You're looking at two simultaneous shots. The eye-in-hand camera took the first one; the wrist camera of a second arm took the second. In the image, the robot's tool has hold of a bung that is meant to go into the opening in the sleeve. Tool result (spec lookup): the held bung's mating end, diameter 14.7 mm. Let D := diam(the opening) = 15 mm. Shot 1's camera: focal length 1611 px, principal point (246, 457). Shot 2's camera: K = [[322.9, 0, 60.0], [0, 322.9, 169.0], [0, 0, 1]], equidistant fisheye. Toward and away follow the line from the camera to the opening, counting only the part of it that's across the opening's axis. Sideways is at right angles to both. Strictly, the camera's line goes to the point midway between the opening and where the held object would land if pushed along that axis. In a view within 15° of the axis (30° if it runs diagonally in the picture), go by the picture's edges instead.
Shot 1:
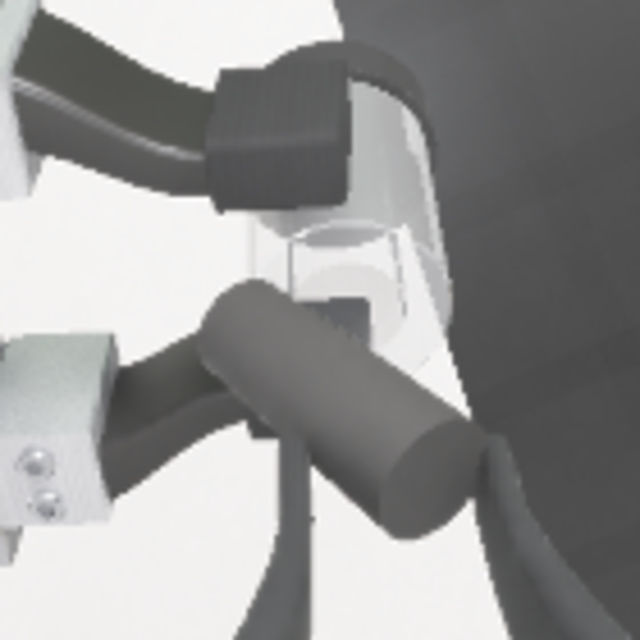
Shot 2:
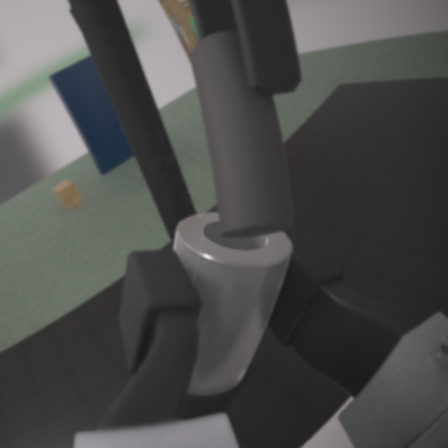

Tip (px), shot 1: (241, 326)
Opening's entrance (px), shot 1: (348, 312)
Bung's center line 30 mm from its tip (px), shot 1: (394, 449)
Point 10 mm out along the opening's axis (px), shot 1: (351, 358)
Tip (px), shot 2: (257, 231)
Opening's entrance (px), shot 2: (235, 234)
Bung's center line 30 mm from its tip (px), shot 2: (231, 81)
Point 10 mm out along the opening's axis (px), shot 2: (243, 189)
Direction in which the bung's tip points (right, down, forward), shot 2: [-0.05, 0.94, -0.35]
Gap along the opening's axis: 7.0 mm
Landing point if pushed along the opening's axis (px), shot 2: (248, 266)
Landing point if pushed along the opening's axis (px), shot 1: (241, 294)

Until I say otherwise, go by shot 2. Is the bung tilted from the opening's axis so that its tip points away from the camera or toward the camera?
Toward

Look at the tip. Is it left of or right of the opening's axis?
Right

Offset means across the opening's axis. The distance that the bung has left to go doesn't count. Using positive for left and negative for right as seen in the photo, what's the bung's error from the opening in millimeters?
-4.1 mm

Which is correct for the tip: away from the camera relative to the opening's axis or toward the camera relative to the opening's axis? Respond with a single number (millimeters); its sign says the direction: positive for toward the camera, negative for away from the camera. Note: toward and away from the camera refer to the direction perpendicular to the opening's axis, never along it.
13.3

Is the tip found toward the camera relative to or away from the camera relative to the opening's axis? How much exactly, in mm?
Toward, 13.3 mm

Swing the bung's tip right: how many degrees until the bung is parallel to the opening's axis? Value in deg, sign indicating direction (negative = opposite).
-17

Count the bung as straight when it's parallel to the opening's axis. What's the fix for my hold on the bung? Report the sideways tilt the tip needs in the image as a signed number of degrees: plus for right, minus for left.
-17°
